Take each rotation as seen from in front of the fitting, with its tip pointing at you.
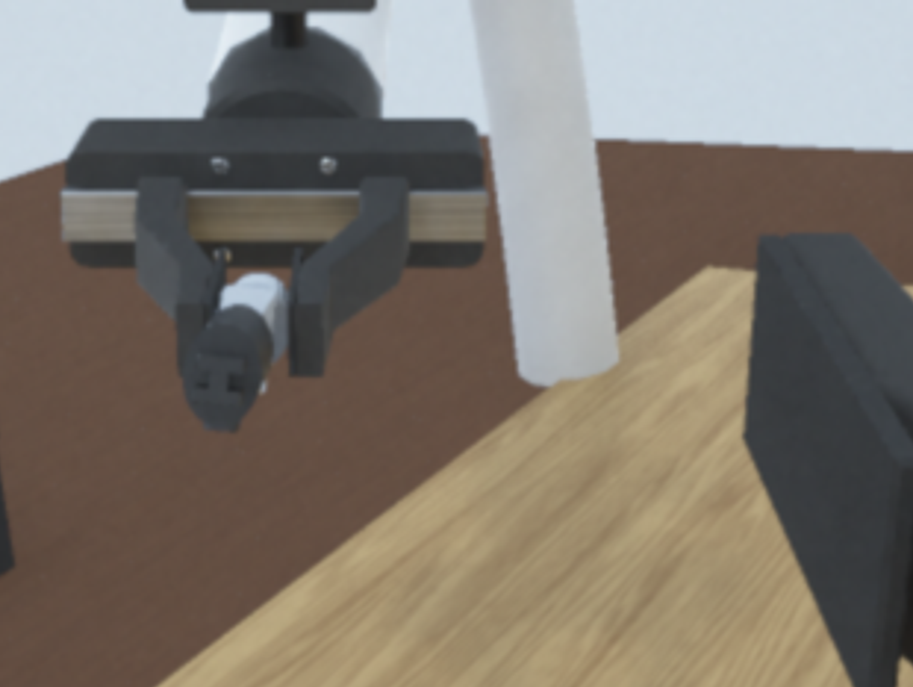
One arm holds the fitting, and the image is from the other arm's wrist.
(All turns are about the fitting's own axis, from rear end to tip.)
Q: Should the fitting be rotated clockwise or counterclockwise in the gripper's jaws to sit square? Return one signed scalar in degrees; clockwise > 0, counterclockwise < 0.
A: -6
